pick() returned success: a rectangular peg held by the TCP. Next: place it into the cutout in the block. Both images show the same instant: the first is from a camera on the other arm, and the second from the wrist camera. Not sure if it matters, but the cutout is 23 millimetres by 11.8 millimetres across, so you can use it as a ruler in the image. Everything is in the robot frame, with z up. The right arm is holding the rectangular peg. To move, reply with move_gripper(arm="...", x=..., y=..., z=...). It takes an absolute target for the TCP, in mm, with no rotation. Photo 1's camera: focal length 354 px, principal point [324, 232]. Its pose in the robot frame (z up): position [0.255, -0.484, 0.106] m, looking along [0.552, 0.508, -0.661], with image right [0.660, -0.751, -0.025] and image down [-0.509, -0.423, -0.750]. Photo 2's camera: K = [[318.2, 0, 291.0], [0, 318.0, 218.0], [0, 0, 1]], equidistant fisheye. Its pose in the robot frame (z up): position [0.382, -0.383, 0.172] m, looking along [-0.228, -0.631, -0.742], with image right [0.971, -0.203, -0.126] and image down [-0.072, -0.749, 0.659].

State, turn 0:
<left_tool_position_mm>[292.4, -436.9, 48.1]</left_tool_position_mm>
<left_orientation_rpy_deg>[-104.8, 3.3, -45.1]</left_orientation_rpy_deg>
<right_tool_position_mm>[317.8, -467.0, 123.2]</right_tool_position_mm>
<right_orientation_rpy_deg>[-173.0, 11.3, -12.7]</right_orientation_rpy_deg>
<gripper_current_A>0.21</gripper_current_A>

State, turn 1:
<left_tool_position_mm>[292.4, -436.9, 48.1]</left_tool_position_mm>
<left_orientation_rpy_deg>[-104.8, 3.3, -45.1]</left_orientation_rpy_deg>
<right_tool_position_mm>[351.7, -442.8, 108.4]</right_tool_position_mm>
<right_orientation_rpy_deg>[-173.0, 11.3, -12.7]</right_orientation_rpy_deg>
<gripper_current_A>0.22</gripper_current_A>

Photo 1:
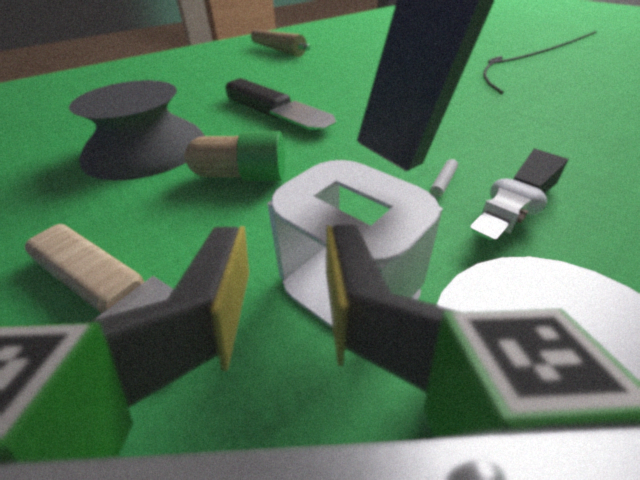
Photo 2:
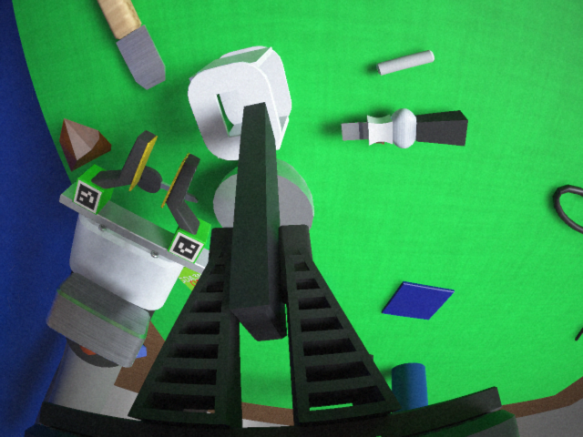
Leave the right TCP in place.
move_gripper(arm="right", x=351.7, y=-442.8, z=108.4)
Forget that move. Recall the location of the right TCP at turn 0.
[317.8, -467.0, 123.2]
